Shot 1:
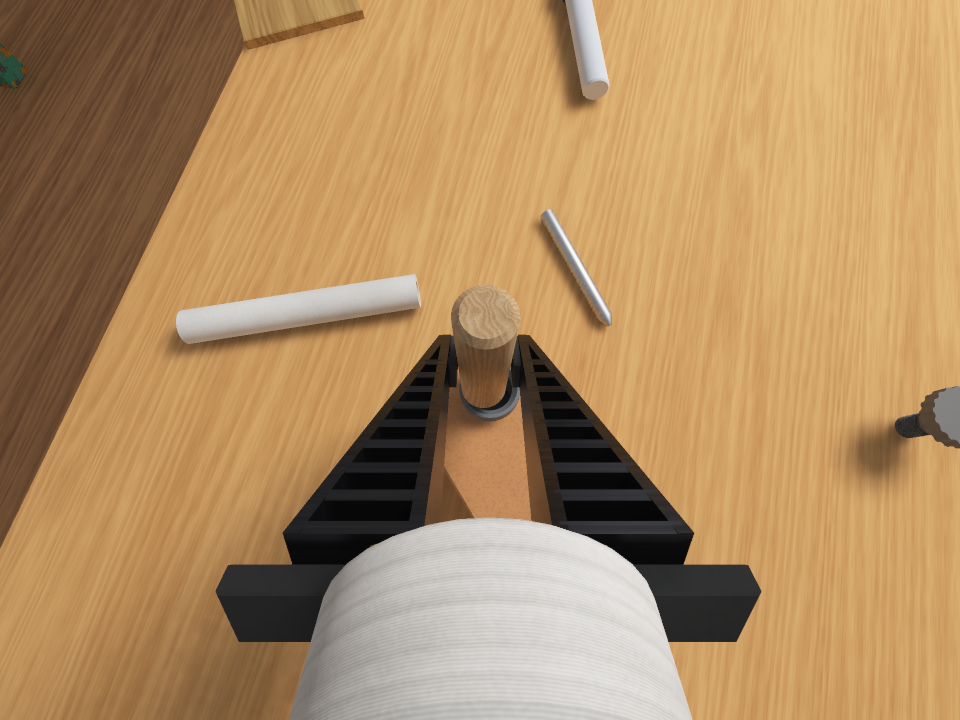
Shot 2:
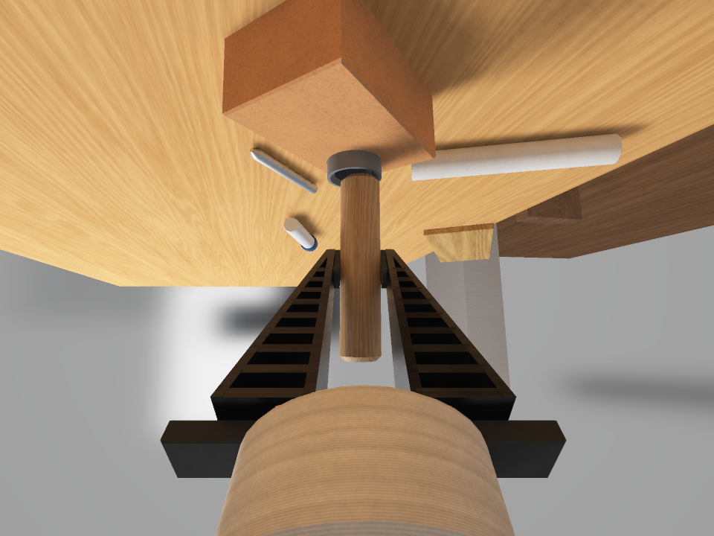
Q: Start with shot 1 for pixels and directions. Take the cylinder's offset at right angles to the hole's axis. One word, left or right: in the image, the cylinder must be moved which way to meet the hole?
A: right
